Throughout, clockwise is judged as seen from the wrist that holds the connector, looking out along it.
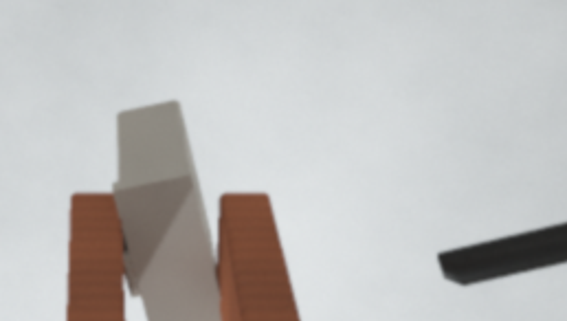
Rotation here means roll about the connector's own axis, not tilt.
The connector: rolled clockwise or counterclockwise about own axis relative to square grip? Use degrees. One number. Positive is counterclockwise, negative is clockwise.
13.6
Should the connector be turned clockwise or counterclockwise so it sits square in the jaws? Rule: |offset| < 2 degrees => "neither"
Clockwise
